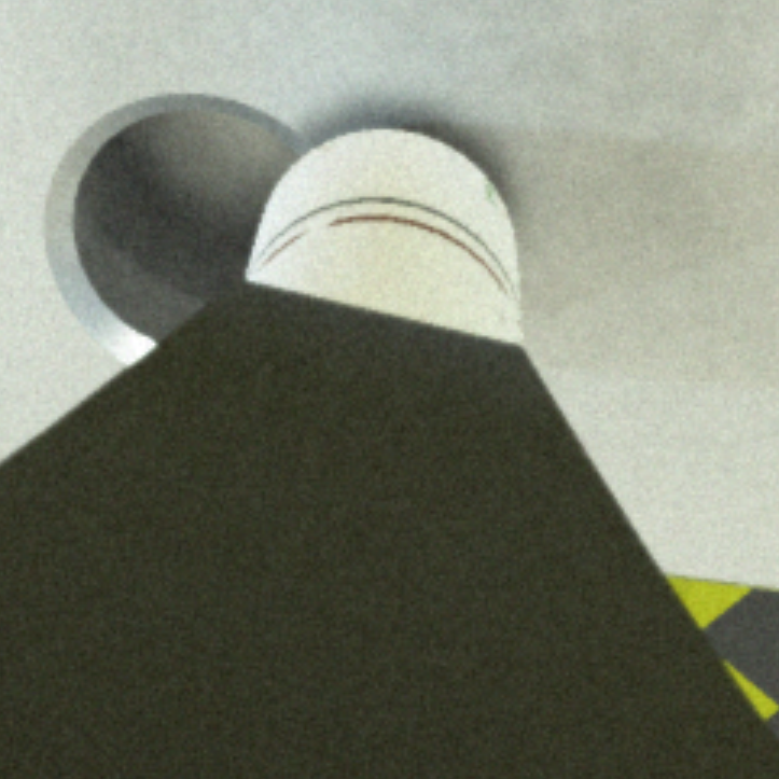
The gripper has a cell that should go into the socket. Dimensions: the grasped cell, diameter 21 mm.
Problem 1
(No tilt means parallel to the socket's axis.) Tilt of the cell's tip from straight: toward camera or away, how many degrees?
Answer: Away, 4°
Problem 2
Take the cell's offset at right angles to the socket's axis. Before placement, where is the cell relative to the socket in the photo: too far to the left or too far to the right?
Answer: It's too far to the right.
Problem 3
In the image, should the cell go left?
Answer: Yes
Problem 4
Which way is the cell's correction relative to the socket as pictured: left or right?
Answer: Left
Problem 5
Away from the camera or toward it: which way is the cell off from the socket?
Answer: toward
